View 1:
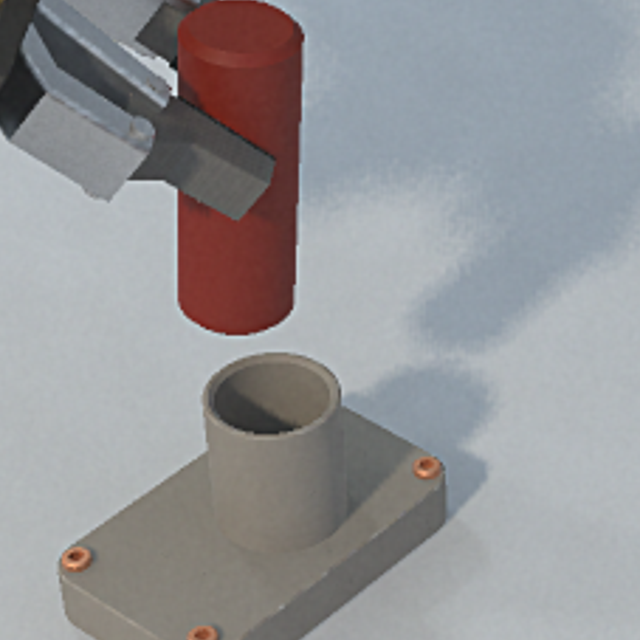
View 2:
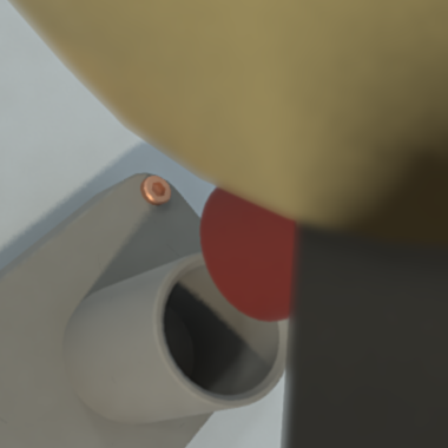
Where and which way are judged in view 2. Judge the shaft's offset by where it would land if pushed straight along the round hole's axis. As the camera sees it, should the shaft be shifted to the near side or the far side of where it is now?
the far side
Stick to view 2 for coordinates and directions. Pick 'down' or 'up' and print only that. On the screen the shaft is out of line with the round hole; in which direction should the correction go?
down
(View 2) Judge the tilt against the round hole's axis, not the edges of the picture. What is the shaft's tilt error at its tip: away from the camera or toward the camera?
The tip is off by 5° toward the camera.
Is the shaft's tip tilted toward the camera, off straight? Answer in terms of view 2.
Yes.
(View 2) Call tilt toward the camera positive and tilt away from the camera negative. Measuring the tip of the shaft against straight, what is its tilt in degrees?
+5°
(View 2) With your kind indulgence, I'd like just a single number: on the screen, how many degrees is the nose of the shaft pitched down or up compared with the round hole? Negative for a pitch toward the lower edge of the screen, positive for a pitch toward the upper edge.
+2°
